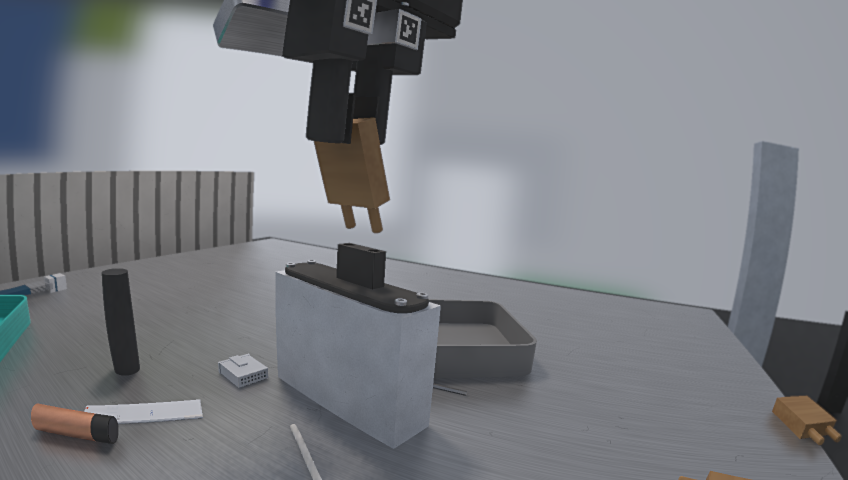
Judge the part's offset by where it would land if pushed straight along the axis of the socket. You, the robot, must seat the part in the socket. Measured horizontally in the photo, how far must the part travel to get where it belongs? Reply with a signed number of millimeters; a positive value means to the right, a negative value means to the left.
-1.0 mm

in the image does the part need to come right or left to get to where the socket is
left

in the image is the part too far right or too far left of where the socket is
too far right

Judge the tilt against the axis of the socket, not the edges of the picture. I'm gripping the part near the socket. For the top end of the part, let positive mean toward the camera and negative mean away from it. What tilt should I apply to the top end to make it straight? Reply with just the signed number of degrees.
-15

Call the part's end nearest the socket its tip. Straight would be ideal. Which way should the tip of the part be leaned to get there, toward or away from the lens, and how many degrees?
Toward the lens, 15°

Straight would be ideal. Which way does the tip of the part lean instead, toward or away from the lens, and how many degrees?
Away from the lens, 15°

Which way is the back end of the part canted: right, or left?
It's canted left.

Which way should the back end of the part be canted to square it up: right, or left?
It should be canted right.
